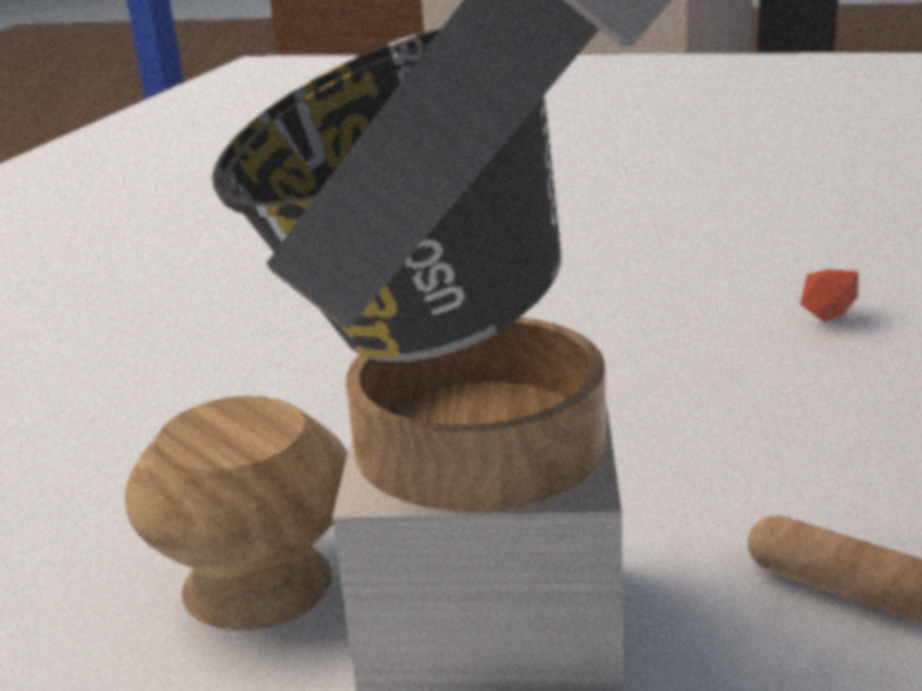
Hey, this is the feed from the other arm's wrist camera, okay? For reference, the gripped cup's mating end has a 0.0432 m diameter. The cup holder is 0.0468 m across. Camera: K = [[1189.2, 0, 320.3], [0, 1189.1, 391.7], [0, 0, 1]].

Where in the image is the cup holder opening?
(473, 368)
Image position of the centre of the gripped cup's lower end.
(448, 289)
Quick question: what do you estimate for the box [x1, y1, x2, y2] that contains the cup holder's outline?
[359, 320, 590, 424]
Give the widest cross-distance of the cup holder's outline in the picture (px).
232 px
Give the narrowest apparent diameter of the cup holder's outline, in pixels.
103 px
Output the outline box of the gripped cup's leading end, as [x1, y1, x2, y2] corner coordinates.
[341, 224, 561, 361]
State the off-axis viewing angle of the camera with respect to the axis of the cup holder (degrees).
64 deg
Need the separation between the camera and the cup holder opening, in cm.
24.4 cm
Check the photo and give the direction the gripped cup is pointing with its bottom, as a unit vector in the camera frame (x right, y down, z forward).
[0.39, 0.77, 0.51]
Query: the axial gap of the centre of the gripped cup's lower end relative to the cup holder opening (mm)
23 mm
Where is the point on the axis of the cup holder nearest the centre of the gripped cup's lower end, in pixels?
(466, 263)
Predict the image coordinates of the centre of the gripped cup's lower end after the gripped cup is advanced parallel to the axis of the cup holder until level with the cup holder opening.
(456, 397)
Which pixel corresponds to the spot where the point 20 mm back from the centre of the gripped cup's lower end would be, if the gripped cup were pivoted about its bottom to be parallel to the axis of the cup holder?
(440, 185)
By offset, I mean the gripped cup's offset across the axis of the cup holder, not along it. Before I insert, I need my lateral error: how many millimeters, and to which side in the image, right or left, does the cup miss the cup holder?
4 mm, left
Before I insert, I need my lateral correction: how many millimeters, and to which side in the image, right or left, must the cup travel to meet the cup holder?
4 mm, right
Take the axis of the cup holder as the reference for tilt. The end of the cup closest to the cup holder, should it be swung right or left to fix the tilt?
It should be swung left.
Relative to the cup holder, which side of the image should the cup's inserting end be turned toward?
Left
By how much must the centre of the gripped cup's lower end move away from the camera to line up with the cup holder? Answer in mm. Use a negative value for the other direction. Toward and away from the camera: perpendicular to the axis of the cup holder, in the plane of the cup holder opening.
12
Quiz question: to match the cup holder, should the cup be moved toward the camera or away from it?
Away from it
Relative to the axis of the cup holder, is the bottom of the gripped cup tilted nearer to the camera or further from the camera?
further
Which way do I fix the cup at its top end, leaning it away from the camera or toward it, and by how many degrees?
Away from the camera, 7°
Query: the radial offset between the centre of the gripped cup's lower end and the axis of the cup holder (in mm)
13 mm
